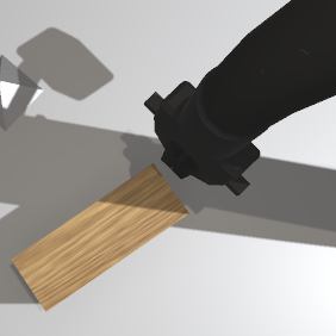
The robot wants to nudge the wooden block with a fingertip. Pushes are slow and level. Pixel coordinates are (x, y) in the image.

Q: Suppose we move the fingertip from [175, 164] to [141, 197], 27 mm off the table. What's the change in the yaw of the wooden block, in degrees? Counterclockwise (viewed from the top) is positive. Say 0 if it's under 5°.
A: 0
